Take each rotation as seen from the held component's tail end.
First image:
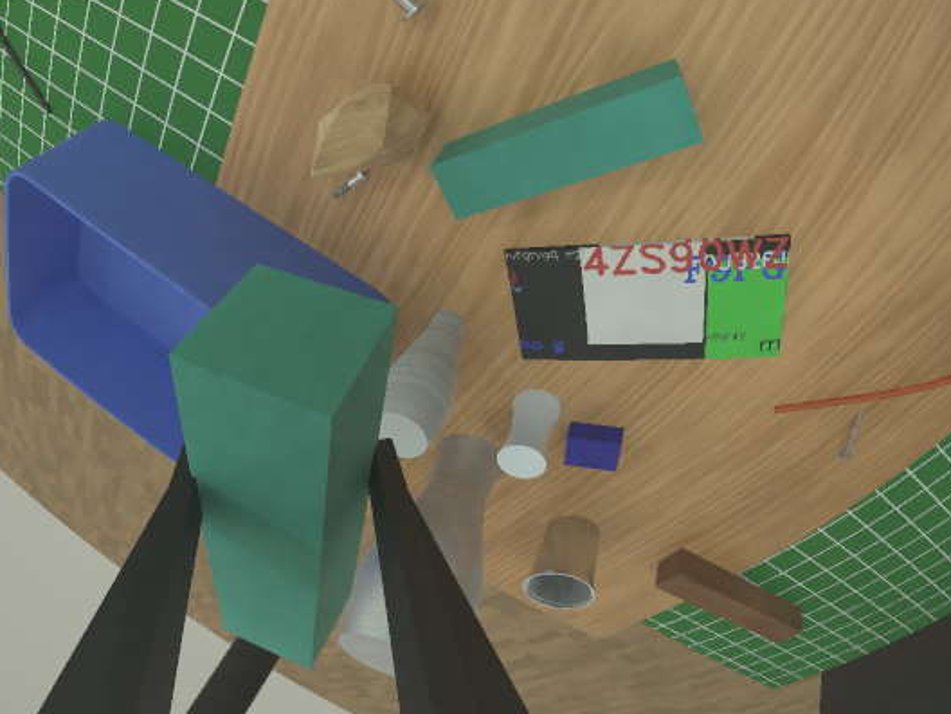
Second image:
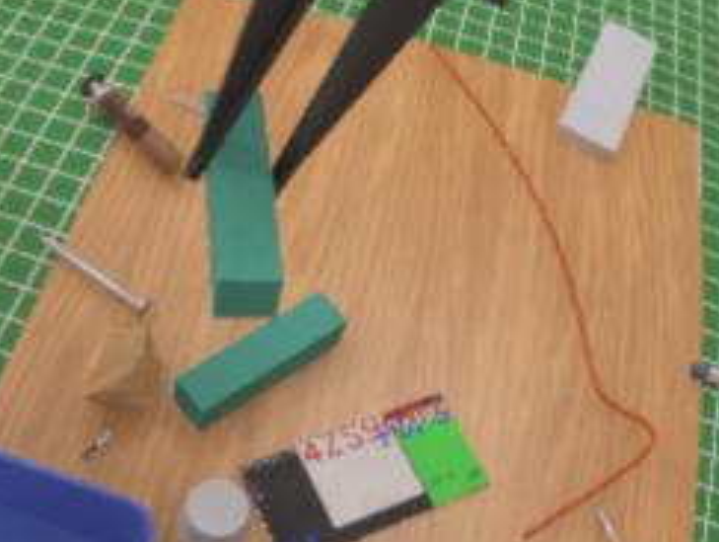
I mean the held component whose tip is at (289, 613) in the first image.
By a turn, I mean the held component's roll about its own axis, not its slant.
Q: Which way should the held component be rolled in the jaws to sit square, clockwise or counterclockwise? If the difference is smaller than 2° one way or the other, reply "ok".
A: counterclockwise
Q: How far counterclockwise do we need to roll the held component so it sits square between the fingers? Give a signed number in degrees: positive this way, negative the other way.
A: 26
